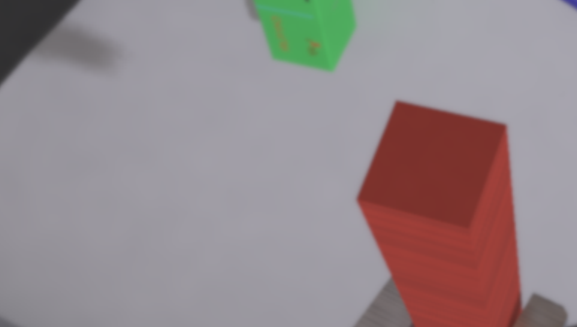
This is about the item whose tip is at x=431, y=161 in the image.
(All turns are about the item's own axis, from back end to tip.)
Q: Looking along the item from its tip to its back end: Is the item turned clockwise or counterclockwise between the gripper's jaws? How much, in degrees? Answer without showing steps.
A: counterclockwise, 10 degrees
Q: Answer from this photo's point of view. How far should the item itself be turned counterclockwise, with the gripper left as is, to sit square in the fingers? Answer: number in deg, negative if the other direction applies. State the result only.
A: -10
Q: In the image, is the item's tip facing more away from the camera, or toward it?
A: toward
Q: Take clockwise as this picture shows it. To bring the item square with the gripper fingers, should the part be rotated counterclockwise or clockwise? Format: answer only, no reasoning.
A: clockwise
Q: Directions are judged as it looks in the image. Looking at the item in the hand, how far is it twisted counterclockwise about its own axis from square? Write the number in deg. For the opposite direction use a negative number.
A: 10
